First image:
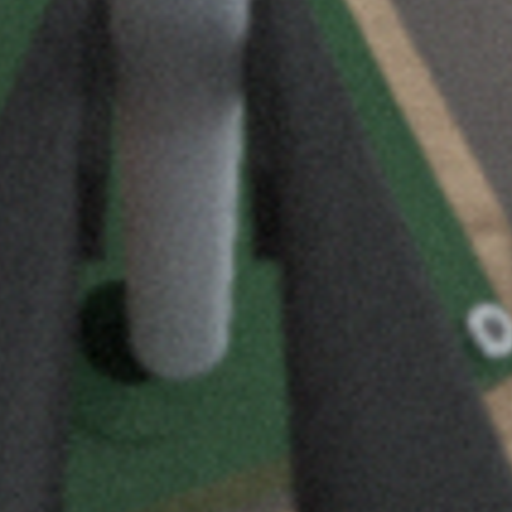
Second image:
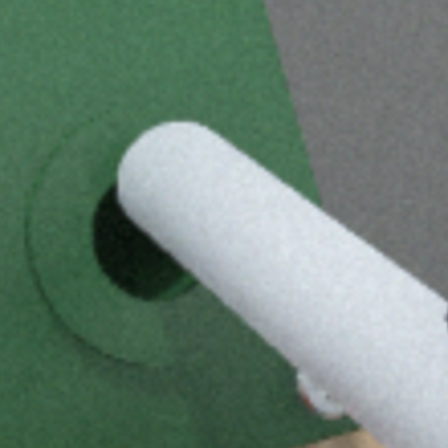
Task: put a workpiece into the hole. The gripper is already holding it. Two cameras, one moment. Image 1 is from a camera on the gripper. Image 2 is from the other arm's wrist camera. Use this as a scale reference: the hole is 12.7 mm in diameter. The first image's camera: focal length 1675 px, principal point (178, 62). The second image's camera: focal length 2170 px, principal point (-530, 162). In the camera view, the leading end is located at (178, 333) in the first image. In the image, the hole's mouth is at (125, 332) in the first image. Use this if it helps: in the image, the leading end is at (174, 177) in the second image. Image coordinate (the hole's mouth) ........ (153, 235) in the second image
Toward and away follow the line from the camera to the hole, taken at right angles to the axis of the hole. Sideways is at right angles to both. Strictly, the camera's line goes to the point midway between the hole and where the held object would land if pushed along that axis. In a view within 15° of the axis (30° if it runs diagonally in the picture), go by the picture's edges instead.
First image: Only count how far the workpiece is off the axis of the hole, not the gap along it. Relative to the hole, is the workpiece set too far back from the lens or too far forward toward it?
Too far back from the lens, 3.6 mm.

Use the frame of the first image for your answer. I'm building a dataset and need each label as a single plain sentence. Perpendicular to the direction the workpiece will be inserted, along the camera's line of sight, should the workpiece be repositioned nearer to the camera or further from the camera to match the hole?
It should be repositioned nearer to the camera.

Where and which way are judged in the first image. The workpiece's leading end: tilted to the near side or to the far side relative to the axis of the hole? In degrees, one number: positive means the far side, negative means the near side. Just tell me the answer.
16

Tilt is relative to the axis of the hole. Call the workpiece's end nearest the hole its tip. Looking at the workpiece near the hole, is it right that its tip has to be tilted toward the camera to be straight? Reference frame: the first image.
Yes

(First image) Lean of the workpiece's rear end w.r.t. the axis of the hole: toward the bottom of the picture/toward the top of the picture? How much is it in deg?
Up, 18 degrees

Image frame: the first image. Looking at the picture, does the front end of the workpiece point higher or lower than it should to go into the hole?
lower
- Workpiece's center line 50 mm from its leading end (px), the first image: (178, 102)
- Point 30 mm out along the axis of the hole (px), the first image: (240, 220)
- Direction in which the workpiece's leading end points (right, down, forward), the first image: [0.00, 0.54, 0.84]
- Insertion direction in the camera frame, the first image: [-0.41, 0.50, 0.77]
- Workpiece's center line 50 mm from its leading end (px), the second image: (431, 385)
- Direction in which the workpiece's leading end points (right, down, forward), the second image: [-0.07, -0.30, 0.95]
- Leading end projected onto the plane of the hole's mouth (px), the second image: (162, 179)
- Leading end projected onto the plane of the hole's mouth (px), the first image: (170, 340)
